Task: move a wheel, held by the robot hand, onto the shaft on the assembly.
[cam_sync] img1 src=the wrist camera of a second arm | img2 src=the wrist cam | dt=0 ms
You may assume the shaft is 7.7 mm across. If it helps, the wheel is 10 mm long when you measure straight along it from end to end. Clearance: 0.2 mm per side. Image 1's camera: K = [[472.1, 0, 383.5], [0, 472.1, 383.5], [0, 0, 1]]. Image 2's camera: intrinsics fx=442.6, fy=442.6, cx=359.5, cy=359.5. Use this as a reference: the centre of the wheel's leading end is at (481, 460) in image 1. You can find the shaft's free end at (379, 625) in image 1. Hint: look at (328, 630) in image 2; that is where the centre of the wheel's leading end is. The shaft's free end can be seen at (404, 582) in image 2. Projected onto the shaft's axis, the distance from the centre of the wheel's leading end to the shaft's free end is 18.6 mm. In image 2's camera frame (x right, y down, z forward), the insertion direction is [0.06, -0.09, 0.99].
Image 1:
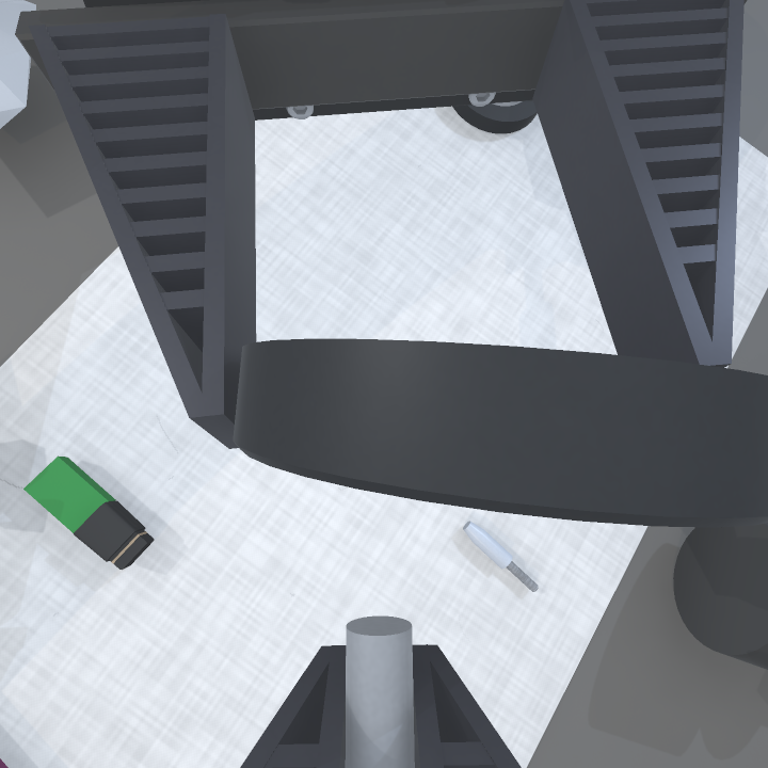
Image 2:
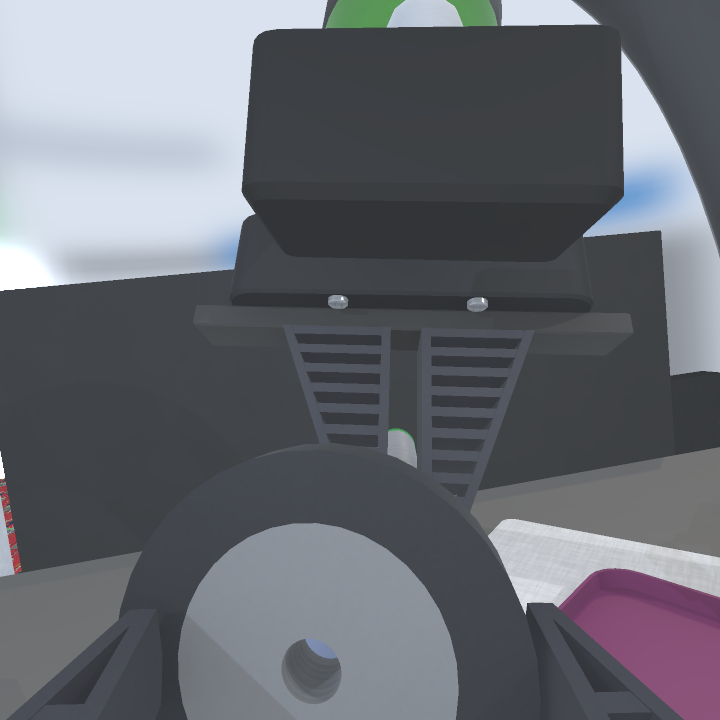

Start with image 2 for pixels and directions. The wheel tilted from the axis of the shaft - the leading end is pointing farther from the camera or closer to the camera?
Farther
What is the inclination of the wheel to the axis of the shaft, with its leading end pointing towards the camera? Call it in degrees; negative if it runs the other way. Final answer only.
-10
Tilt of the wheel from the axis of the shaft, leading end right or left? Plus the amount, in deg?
6 deg right
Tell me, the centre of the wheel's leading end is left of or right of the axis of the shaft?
Left
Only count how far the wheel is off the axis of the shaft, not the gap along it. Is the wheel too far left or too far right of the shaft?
left
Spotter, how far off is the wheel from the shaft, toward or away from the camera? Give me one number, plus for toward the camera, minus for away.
+2.8 mm
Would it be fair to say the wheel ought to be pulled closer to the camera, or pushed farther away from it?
pushed
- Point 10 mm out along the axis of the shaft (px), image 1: (378, 535)
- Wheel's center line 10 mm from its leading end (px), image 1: (488, 376)
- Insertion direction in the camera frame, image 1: [0.01, 0.98, -0.20]
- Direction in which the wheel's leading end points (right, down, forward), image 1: [-0.09, 1.00, -0.03]
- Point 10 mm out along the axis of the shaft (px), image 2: (406, 617)
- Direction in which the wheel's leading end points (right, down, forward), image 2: [0.16, 0.08, 0.98]
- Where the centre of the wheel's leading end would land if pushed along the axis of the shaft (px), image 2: (341, 563)
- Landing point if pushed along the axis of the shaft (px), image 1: (489, 632)
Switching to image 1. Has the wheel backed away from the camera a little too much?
No
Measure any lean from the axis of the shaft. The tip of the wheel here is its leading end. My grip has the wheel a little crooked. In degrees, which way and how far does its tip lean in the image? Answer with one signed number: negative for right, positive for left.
7°
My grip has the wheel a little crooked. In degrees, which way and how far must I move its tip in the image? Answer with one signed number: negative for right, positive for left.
-7°
